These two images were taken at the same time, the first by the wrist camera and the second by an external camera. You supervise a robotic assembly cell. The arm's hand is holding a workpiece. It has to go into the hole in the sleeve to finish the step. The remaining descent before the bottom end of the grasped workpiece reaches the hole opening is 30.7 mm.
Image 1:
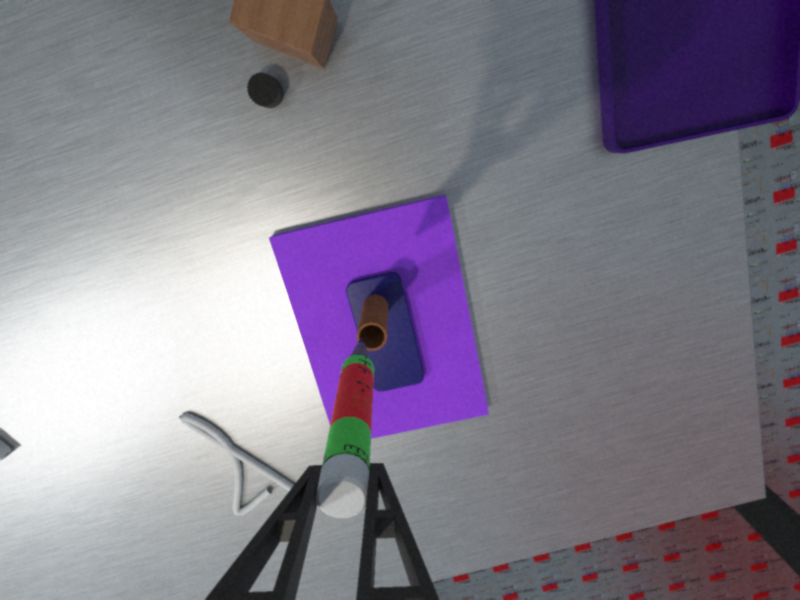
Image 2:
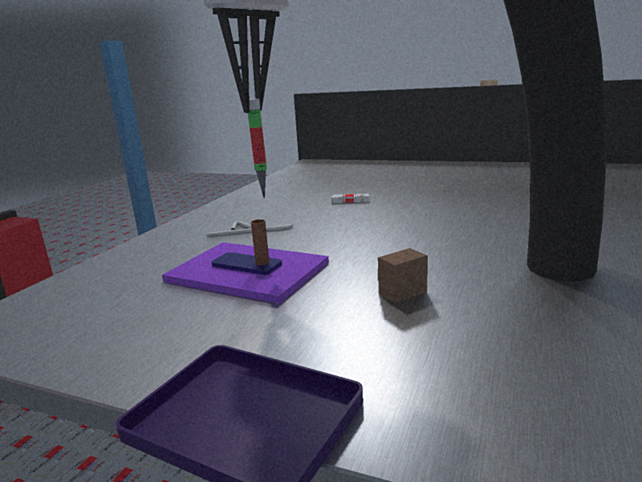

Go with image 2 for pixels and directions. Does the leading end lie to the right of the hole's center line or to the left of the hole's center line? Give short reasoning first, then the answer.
Leading end at (264, 198), hole at (258, 221)
Gap along the axis ≈ 30.7 mm
Pushed straight in, it lands at (266, 222)
Its miss has a component of 8.6 px right
Scale that way ≈ 0.81 px/mm
Offset = 8.6 / 0.81 = 10.6 mm
Answer: Right

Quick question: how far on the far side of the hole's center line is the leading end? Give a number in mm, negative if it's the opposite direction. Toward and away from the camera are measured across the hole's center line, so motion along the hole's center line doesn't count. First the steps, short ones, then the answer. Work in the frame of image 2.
Image 2: leading end at (264, 198), hole at (258, 221)
Image 1: leading end at (361, 338), hole at (371, 336)
Let g be the gap along the axis, d the offset away from image 2's camera, and s the offset to the right in image 2
s ≈ 10.7 mm
In image 2 it looks 27.5 mm out along the axis: 0.96 g + 0.29 d = 27.5
In image 1 it looks 1.7 mm out along the axis: 0.39 g + 0.76 d - 0.52 s = 1.7
Solving: g = 30.5 mm, d = -6.1 mm
Answer: -6.1
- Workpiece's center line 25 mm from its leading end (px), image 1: (359, 359)
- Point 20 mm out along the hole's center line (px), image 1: (370, 350)
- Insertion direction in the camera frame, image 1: [-0.02, -0.31, 0.95]
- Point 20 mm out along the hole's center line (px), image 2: (256, 206)
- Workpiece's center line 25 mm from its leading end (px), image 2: (261, 177)
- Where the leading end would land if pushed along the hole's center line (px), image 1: (365, 318)

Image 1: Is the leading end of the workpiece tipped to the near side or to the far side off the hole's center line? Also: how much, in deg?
0°
